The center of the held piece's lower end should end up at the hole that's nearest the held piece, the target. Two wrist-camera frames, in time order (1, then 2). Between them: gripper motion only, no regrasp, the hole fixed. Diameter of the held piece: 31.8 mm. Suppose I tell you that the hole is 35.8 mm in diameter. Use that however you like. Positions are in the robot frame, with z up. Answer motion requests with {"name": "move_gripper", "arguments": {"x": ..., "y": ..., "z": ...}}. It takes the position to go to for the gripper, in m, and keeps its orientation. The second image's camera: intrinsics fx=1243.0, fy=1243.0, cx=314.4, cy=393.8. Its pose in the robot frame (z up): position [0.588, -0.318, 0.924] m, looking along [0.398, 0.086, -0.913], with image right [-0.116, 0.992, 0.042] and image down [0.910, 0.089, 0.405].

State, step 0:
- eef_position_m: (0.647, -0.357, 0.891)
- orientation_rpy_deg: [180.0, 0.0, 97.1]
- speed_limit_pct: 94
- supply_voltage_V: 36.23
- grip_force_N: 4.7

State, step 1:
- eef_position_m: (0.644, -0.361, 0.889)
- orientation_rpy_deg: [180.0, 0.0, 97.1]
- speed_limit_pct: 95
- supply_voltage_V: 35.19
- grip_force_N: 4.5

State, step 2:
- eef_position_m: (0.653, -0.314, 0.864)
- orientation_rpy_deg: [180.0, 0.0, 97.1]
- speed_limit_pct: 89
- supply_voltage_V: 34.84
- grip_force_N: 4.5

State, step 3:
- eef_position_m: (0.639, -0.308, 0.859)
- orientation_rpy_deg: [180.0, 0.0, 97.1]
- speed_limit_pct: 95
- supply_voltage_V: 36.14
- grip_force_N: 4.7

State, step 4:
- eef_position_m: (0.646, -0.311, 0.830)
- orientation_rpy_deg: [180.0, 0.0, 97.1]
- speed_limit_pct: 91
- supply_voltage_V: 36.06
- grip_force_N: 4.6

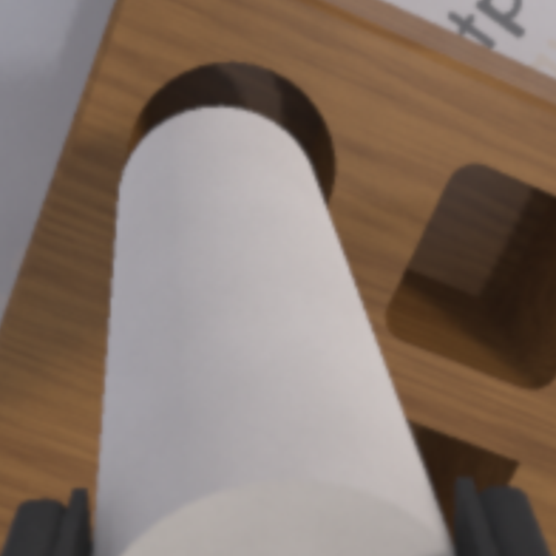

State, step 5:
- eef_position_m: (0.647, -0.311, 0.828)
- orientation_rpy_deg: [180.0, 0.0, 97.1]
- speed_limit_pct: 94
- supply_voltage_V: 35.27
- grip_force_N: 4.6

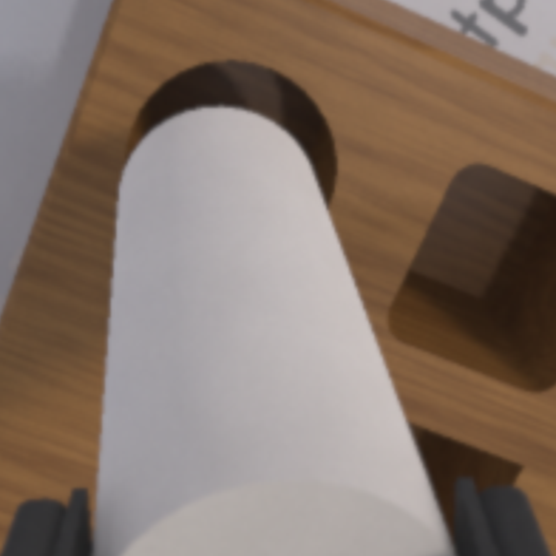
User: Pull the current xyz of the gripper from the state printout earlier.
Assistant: (0.647, -0.311, 0.828)

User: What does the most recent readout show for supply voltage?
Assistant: 35.27 V
